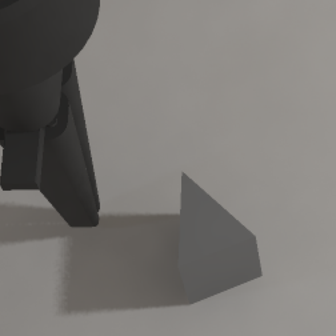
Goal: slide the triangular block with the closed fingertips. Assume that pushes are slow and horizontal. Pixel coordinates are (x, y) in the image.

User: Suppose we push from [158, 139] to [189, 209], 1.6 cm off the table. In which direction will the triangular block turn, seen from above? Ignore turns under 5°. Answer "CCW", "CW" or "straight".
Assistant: straight

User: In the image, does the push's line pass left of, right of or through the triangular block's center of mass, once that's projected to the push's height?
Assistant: Through it

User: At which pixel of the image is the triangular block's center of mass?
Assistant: [210, 244]

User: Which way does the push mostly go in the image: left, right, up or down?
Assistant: down
